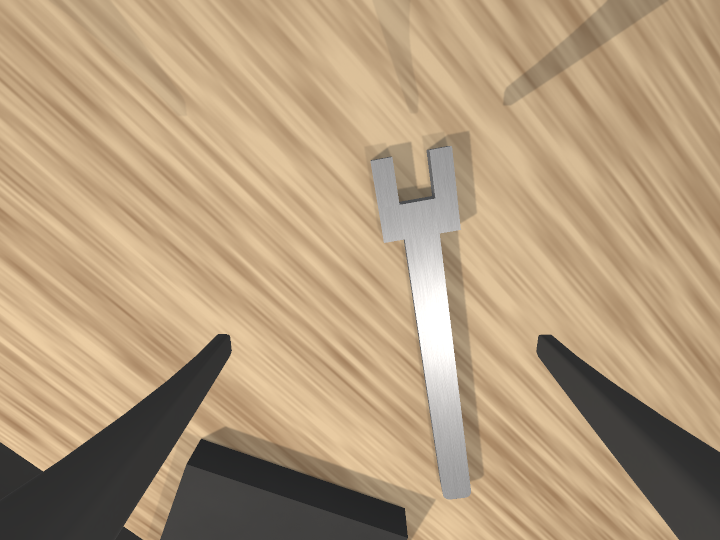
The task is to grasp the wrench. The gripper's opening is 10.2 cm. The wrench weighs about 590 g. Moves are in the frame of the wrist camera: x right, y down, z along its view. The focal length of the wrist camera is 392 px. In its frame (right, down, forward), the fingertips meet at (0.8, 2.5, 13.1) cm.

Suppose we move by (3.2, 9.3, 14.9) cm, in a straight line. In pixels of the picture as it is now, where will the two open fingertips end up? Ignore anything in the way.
(343, 433) and (487, 434)

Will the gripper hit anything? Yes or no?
No
